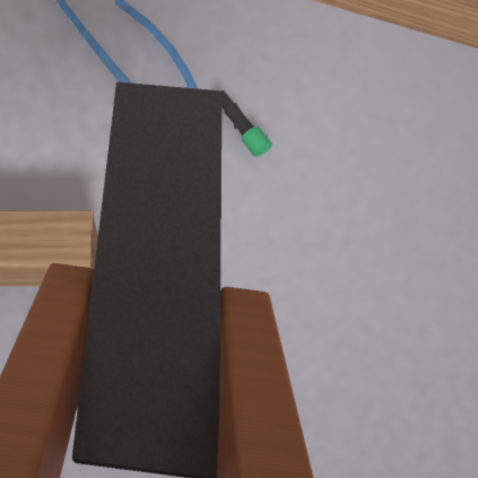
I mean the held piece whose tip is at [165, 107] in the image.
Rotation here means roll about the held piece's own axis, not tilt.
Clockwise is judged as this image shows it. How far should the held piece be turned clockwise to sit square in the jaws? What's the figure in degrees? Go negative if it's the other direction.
-2.4
